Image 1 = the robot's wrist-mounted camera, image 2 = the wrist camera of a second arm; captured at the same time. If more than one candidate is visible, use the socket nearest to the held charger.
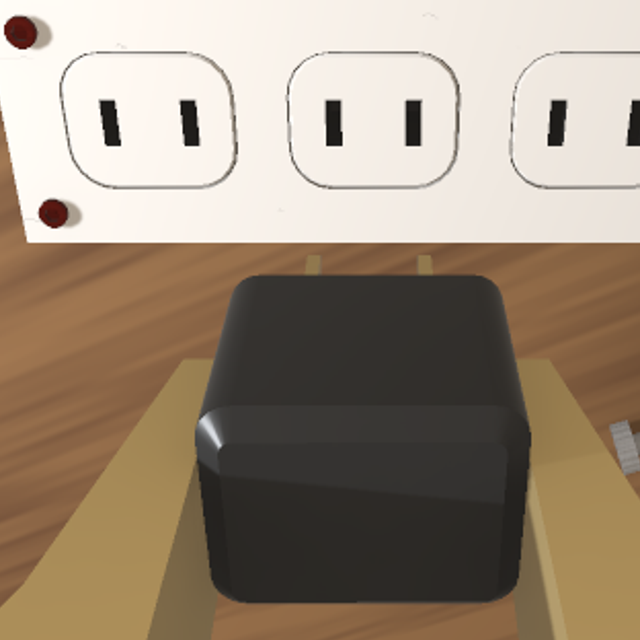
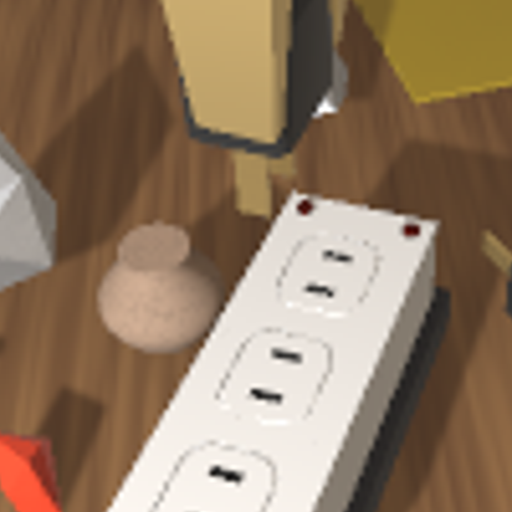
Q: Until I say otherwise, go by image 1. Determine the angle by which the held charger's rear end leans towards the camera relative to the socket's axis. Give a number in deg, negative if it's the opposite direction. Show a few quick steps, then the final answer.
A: Tip at [369, 279]
30 mm back along its center line: [366, 418]
If it were straight, that would be at [365, 419]
The difference has a component of 0.5 px closer to the camera
At about 9.03 px/mm, that's 0.5 / 9.03 = 0.1 mm
Its rear end leans asin(0.1 / 30) = 0° that way
Final answer: 0

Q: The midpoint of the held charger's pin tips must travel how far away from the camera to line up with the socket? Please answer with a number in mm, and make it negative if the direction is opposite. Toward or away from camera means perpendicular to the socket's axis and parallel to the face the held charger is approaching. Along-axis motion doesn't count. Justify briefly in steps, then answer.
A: Image 1: tip at [369, 279], socket at [373, 123]
Image 2: tip at [268, 192], socket at [276, 375]
Let g be the gap along the axis, d the offset away from image 1's camera, and s the offset to the right in image 1
s ≈ 0.0 mm
In image 1 it looks 17.5 mm out along the axis: 0.3 g + 0.95 d = 17.5
In image 2 it looks 35.7 mm out along the axis: 0.66 g - 0.34 d + 0.67 s = 35.7
Solving: g = 54.7 mm, d = 1.2 mm
Final answer: -1.2
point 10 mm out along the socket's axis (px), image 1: [373, 143]
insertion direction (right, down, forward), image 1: [0.00, -0.55, 0.84]
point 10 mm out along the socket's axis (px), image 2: [274, 345]
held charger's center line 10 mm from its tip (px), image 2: [265, 152]
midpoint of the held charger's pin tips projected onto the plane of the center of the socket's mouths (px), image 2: [281, 376]
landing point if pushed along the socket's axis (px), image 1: [373, 130]
